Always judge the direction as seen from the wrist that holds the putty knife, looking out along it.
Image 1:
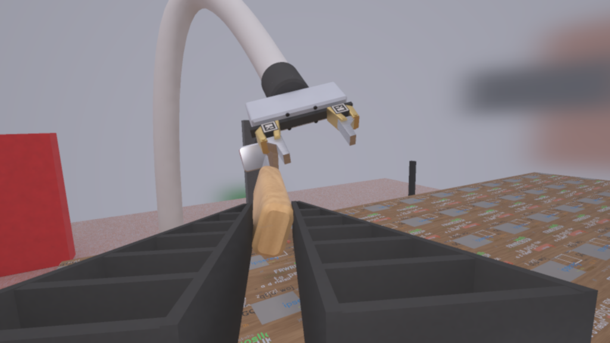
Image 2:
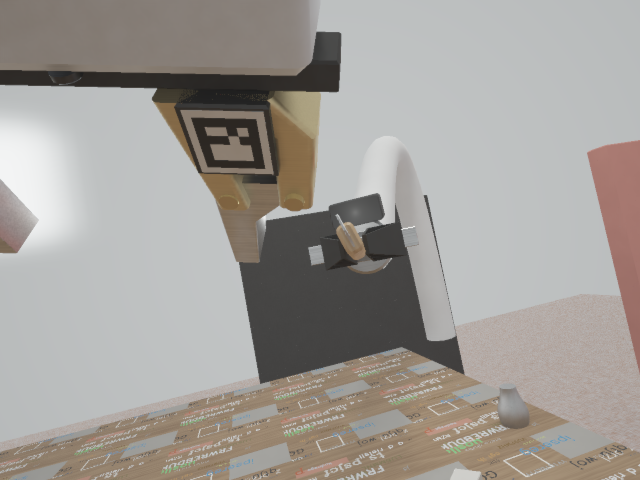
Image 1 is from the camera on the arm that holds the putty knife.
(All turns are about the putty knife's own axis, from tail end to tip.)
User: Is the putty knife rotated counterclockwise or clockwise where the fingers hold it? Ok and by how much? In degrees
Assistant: Clockwise, 18°
